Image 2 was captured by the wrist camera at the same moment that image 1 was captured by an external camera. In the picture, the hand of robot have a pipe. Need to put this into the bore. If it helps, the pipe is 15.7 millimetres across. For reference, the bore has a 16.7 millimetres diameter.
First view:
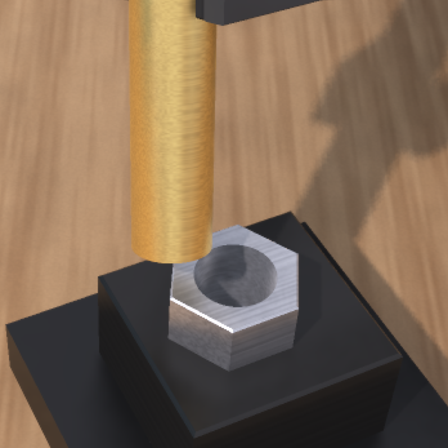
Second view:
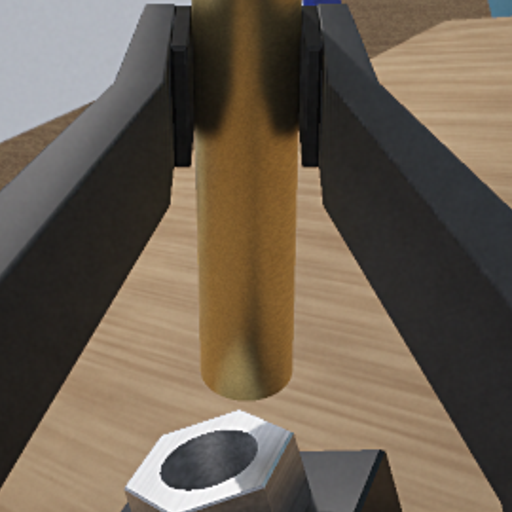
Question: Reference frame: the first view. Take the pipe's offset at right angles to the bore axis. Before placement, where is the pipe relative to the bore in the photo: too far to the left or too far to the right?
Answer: It's too far to the left.

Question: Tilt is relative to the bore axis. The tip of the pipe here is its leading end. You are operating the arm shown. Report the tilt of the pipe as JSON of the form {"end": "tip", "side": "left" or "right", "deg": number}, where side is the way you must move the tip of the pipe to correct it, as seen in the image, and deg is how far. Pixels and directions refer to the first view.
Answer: {"end": "tip", "side": "left", "deg": 3}

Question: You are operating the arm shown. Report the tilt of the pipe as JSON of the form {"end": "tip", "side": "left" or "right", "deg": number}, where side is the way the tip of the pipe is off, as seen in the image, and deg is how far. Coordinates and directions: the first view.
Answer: {"end": "tip", "side": "right", "deg": 3}

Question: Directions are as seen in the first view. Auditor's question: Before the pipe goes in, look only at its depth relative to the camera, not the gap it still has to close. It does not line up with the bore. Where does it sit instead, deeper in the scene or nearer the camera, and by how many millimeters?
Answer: Nearer the camera, 1.8 mm

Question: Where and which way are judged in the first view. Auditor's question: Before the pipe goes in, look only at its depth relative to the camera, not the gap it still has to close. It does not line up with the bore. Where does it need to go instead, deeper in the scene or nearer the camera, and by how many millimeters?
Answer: Deeper in the scene, 1.8 mm

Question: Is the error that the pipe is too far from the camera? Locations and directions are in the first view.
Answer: No

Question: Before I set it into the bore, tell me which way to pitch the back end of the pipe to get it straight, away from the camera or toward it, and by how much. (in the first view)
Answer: Toward the camera by 21°

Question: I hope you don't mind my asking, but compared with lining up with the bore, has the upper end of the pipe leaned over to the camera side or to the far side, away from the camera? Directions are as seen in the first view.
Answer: Far side

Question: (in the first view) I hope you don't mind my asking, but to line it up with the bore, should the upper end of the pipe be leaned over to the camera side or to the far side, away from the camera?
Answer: Camera side
